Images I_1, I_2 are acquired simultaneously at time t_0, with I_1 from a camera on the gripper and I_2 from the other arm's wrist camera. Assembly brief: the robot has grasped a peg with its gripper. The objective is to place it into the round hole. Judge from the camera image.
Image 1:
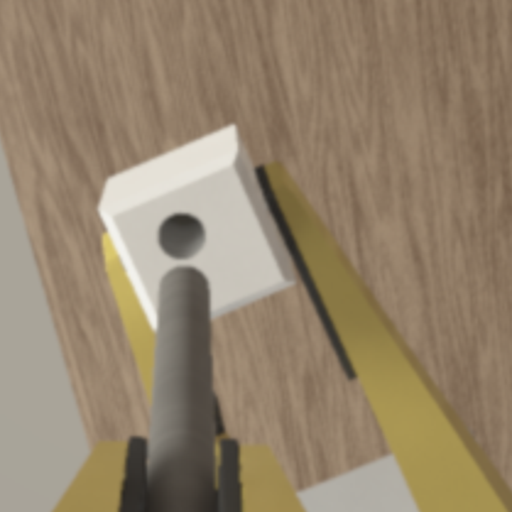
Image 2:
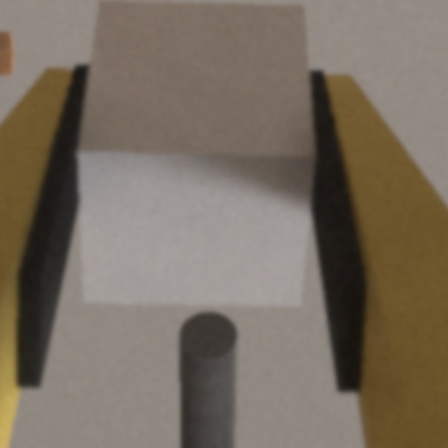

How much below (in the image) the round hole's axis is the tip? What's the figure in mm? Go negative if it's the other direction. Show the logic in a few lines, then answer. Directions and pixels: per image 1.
Tip at x=184, y=289, round hole at x=181, y=236
Gap along the axis ≈ 18.4 mm
Pushed straight in, it lands at x=185, y=254
Its miss has a component of 18.7 px down in the image
Scale that way ≈ 6.45 px/mm
Offset = 18.7 / 6.45 = 2.9 mm
=> 2.9
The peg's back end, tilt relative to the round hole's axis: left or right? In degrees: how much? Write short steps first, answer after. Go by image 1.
Tip at x=184, y=289
50 mm back along its center line: x=182, y=463
If it were straight, that would be at x=178, y=427
The difference has a component of 3.5 px right
At about 9.72 px/mm, that's 3.5 / 9.72 = 0.4 mm
Its back end leans asin(0.4 / 50) = 0° that way
=> 0°
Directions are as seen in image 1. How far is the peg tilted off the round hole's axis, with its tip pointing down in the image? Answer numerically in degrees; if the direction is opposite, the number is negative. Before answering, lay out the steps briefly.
Tip at x=184, y=289
50 mm back along its center line: x=182, y=463
If it were straight, that would be at x=178, y=427
The difference has a component of 36.0 px down in the image
At about 9.25 px/mm, that's 36.0 / 9.25 = 3.9 mm
Its back end leans asin(3.9 / 50) = 4° that way, so its tip points up in the image
=> -4
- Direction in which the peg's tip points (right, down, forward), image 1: [-0.03, -0.22, 0.97]
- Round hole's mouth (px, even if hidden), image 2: x=208, y=210
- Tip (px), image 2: x=208, y=334
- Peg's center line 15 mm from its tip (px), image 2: x=207, y=418
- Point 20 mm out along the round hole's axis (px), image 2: x=203, y=322
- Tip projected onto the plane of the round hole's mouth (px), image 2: x=212, y=230
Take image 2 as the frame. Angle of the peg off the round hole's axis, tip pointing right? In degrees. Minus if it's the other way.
-1
